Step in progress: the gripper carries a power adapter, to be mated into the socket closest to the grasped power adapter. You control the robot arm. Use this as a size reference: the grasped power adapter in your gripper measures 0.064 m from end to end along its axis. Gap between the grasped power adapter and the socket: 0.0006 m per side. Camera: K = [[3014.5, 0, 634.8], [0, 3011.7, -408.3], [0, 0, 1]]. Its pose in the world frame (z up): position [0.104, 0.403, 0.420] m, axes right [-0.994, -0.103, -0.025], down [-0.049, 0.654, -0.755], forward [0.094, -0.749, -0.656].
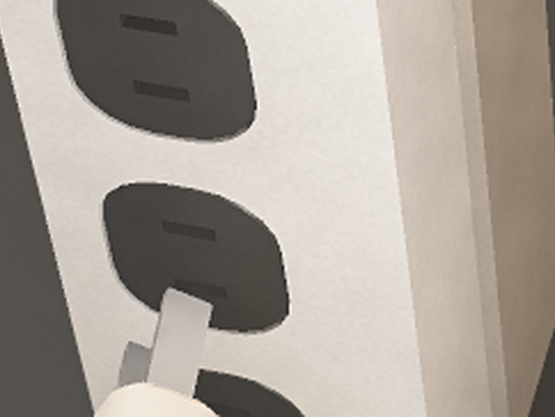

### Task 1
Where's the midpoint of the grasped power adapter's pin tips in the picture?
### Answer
(169, 323)

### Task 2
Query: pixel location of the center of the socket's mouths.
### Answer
(194, 260)

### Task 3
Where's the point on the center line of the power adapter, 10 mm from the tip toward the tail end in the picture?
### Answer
(155, 385)

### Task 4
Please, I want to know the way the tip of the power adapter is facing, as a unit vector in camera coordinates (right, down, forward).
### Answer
[0.06, -0.59, 0.80]

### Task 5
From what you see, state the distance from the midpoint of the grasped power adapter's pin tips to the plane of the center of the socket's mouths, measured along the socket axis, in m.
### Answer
0.0103 m

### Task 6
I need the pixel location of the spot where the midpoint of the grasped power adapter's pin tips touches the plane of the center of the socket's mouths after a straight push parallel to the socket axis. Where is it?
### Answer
(195, 260)

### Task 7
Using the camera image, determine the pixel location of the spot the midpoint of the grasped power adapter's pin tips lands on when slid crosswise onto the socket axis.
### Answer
(168, 323)

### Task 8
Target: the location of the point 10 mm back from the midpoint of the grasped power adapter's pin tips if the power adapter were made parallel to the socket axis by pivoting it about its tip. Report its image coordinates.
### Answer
(142, 387)

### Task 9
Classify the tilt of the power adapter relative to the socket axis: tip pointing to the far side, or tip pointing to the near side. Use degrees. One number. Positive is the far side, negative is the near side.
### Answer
8

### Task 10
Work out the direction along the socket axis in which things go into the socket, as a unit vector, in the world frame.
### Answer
[-0.12, -0.99, 0.00]

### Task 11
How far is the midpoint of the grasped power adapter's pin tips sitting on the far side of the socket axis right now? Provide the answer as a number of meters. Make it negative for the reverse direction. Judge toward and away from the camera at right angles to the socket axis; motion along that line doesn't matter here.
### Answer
0.0001

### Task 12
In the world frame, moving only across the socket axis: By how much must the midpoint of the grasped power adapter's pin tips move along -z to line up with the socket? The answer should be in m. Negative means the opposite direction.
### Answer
-0.0001

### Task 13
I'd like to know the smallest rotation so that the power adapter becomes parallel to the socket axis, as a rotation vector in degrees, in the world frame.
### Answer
[-5, 1, -10]

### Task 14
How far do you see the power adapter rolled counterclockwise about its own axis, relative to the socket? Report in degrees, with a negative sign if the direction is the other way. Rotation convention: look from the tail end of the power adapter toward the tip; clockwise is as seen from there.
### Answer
-30
